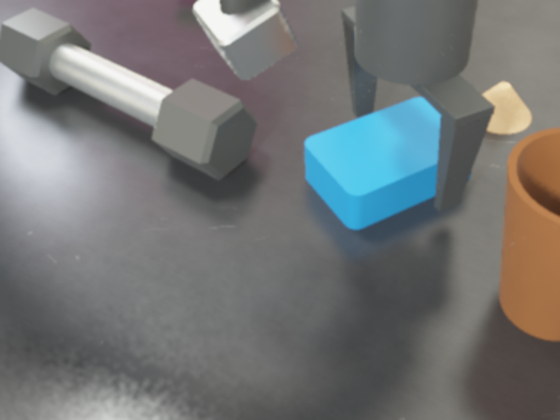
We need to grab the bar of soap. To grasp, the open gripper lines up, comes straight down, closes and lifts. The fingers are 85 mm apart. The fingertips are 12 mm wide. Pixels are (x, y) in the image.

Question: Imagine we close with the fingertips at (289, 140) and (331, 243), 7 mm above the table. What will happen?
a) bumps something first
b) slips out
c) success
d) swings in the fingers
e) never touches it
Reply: b
